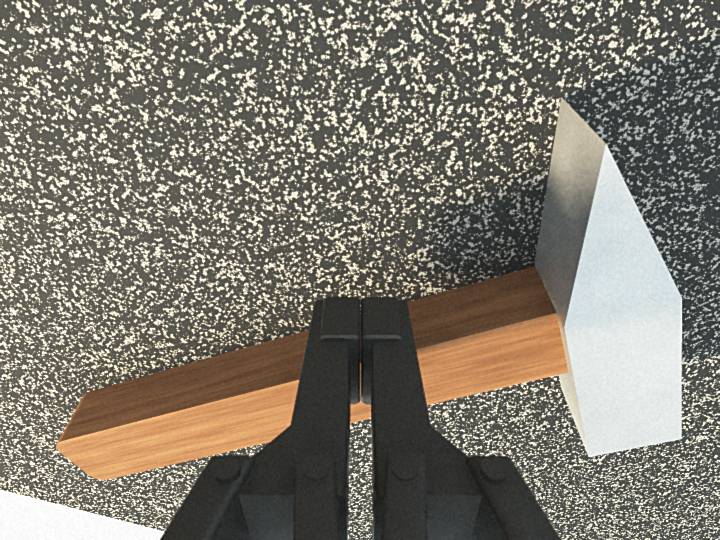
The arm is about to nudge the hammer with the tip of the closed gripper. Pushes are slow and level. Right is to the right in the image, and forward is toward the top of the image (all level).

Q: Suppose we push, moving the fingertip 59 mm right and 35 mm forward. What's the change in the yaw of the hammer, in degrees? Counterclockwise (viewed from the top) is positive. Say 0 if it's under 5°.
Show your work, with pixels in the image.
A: The push goes from (360, 331) to (635, 213).
In the image, it goes mostly right.
The center of mass is at (573, 329). Projected to the push's height, it's at (582, 350).
The push's line passes above the center of mass.
Pushing right, above the center of mass, turns it clockwise.
Answer: -25

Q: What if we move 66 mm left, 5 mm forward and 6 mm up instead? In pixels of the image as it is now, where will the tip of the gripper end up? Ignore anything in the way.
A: (88, 334)

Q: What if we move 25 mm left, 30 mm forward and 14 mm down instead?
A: (258, 201)

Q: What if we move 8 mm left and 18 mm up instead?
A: (325, 386)

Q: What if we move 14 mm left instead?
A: (308, 331)

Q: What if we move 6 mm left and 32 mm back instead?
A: (339, 409)

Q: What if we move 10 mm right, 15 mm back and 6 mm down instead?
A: (395, 355)
